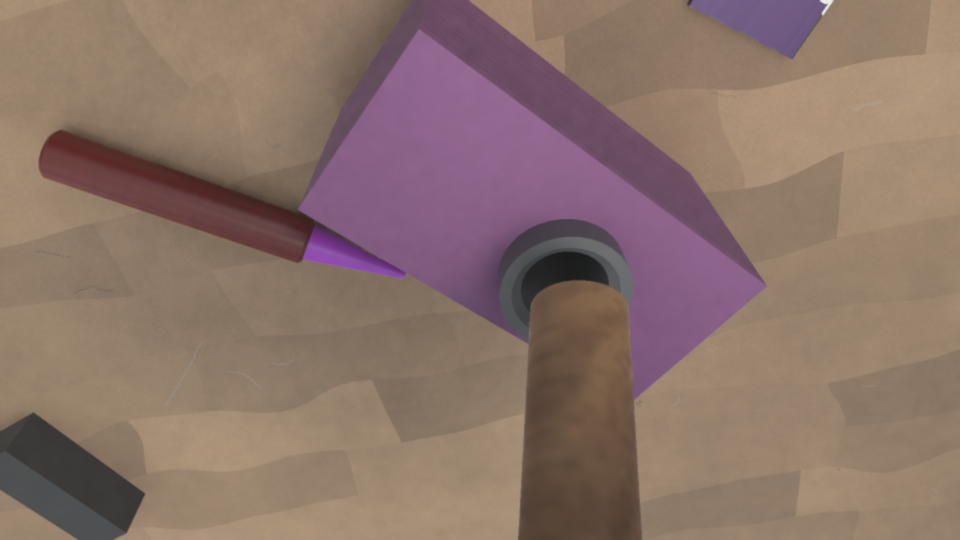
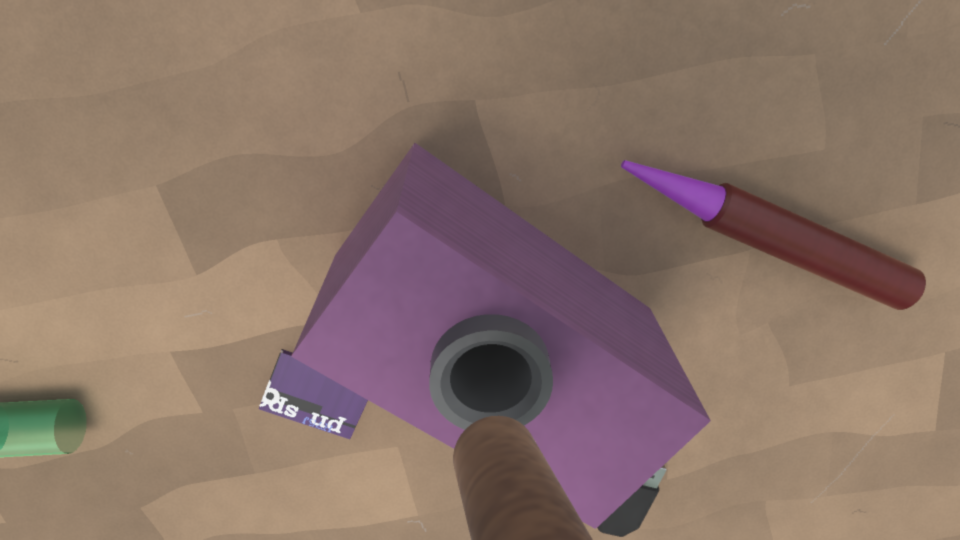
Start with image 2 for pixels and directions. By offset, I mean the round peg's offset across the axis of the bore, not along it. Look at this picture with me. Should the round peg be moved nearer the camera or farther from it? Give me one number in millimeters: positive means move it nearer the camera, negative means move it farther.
+7.1 mm

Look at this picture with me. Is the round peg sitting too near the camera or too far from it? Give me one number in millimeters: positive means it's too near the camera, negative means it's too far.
-7.1 mm

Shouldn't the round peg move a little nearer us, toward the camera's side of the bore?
Yes

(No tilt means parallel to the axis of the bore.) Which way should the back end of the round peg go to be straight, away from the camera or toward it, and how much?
Away from the camera, 17.4 degrees.

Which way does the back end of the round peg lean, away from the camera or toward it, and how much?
Toward the camera, 17.4 degrees.

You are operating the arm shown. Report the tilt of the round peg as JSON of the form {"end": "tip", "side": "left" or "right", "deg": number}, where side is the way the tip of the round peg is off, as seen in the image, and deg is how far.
{"end": "tip", "side": "left", "deg": 7.6}

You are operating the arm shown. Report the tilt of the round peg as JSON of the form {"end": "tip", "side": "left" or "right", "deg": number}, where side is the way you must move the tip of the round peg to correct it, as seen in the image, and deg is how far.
{"end": "tip", "side": "right", "deg": 7.6}

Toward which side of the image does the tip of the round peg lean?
Left
